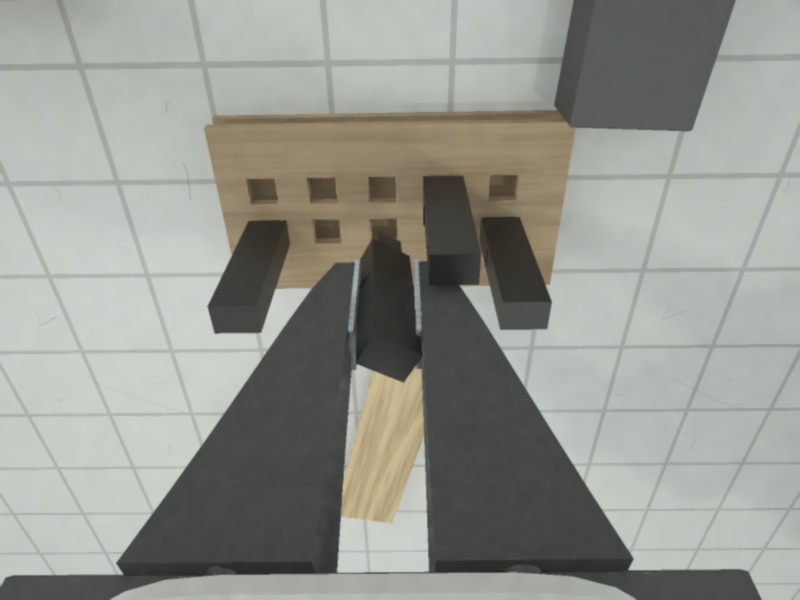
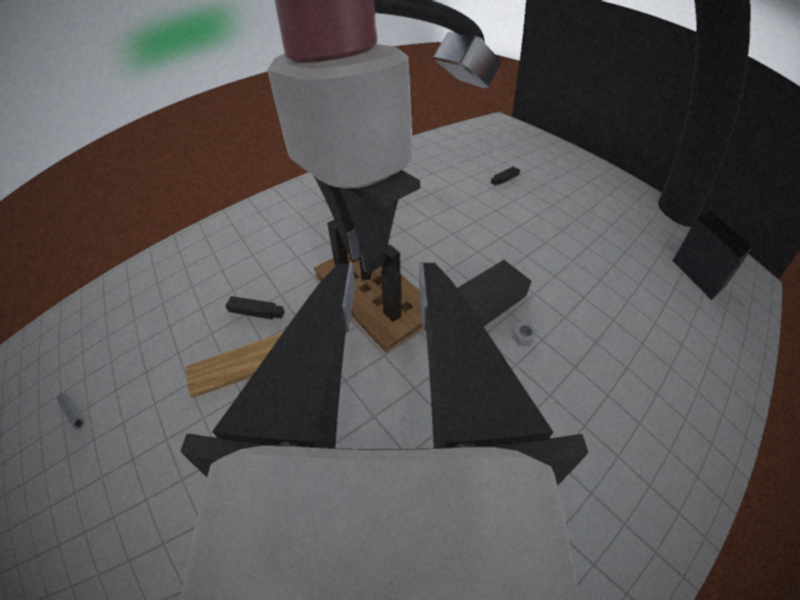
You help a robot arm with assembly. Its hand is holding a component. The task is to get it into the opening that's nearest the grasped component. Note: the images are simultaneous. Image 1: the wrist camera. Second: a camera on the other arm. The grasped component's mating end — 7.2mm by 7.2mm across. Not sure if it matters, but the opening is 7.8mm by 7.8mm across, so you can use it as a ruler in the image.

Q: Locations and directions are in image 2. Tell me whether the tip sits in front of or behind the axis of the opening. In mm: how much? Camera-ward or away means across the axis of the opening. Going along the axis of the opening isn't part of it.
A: behind, 1 mm

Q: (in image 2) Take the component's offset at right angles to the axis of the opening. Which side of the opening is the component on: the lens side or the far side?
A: the far side

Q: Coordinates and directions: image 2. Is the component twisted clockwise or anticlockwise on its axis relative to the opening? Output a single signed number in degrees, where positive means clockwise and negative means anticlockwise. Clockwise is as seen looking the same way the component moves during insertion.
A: 30

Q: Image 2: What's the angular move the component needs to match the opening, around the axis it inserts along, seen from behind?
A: 30 degrees counterclockwise

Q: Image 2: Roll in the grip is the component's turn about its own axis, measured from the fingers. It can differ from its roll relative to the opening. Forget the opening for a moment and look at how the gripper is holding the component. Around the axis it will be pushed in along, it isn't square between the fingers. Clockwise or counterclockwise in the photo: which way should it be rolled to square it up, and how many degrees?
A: counterclockwise, 30 degrees

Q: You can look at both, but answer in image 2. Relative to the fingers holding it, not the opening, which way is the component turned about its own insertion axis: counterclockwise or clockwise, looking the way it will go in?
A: Clockwise
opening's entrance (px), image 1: (384, 230)
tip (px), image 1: (383, 245)
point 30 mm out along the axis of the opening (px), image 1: (381, 287)
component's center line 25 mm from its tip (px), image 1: (385, 292)
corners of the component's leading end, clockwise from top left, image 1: (377, 229), (400, 240), (388, 261), (365, 250)
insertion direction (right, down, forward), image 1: [0.00, -0.58, 0.82]
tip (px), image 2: (365, 276)
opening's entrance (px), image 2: (365, 288)
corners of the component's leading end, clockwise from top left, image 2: (360, 273), (370, 273), (371, 280), (361, 280)
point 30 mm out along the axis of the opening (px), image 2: (362, 259)
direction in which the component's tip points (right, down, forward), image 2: [-0.05, 0.67, 0.74]
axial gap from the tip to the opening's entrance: 12 mm
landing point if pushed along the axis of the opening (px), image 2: (366, 287)
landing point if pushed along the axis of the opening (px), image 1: (384, 226)
